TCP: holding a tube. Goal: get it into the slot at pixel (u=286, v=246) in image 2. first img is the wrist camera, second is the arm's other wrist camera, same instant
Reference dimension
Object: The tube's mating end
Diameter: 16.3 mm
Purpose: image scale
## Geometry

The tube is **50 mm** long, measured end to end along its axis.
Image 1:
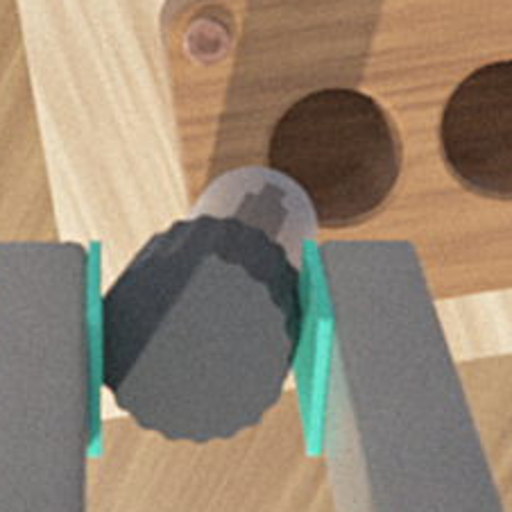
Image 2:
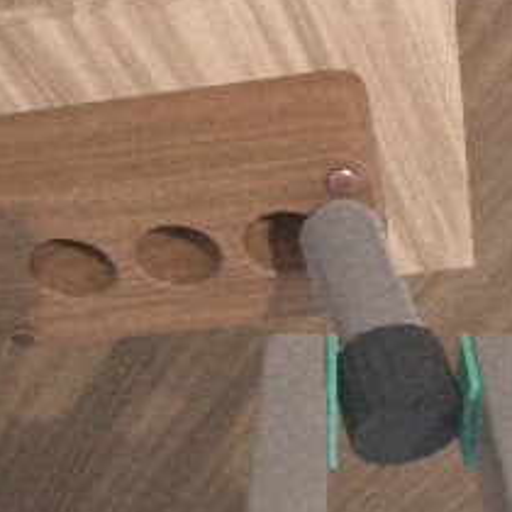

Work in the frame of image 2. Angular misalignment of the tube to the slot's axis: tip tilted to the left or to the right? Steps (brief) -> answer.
Tip at (338,227)
30 mm back along its center line: (378,340)
If it were straight, that would be at (339,345)
The difference has a component of 38.5 px to the right
At about 5.57 px/mm, that's 38.5 / 5.57 = 6.9 mm
Its tail end leans asin(6.9 / 30) = 13° that way, so its tip points to the left
Final answer: left

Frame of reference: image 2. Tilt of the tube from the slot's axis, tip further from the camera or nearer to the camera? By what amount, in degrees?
1° further

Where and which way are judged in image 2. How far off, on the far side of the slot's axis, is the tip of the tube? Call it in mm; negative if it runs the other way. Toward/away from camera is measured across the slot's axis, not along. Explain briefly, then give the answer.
Image 2: tip at (338,227), slot at (286,246)
Image 1: tip at (256,225), slot at (336,156)
Let g be the gap along the axis, d the offset away from image 2's camera, and s the offset to the right in image 2
s ≈ 10.7 mm
In image 2 it looks -4.1 mm out along the axis: 0.71 g + 0.7 d - 0.03 s = -4.1
In image 1 it looks 0.7 mm out along the axis: 0.25 g - 0.74 d - 0.63 s = 0.7
Solving: g = 3.4 mm, d = -8.9 mm
Final answer: -8.9
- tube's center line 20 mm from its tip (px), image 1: (233,266)
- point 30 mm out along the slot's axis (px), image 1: (377,209)
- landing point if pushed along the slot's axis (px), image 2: (338,216)
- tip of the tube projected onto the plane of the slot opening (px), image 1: (253,219)

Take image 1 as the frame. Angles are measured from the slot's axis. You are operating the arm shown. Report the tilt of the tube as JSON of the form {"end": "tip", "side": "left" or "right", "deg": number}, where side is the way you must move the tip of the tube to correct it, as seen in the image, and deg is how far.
{"end": "tip", "side": "left", "deg": 13}
